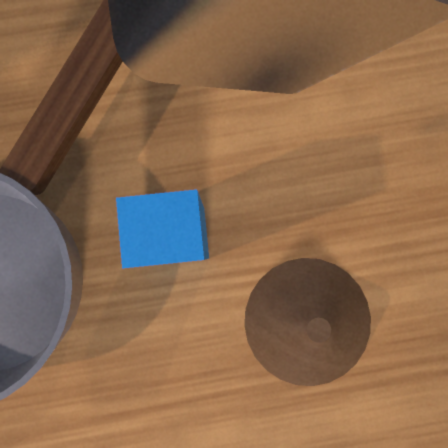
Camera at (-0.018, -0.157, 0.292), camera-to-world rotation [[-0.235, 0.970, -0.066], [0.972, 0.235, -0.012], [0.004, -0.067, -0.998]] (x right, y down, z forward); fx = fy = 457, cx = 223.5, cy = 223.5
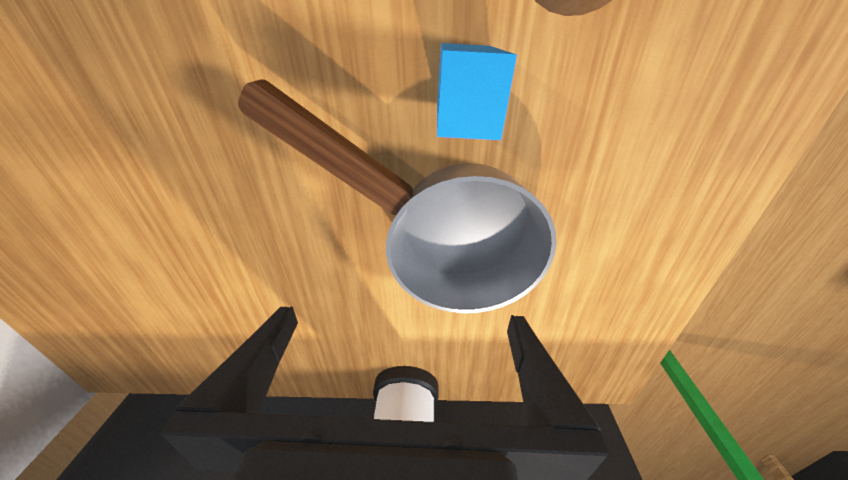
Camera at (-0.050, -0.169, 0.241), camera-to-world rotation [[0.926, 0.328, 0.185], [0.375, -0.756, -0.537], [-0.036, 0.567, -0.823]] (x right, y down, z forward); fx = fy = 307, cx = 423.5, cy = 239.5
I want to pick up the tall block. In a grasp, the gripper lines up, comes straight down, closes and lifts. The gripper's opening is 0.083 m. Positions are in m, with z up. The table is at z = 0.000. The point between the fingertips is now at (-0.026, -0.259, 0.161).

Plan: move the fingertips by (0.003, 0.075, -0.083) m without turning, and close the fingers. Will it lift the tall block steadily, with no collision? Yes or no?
Yes

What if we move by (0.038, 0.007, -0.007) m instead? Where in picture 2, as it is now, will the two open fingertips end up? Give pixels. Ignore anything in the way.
(395, 316) and (595, 324)

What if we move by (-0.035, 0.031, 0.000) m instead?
(199, 222) and (461, 230)

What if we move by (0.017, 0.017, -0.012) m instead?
(355, 277) and (562, 285)

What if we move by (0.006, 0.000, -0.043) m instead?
(340, 253) and (503, 259)

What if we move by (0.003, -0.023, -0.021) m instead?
(310, 312) and (479, 319)

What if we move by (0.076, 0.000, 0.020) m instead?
(474, 411) and (695, 421)

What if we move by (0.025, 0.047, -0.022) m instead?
(400, 211) and (619, 218)

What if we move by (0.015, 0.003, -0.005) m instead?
(338, 312) and (542, 320)
